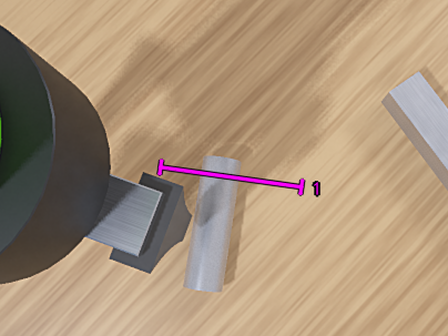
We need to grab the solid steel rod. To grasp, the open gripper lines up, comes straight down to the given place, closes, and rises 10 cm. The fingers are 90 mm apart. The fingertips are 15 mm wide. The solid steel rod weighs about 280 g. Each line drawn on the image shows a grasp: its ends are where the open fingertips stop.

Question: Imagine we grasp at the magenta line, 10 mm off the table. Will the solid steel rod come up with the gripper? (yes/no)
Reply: yes
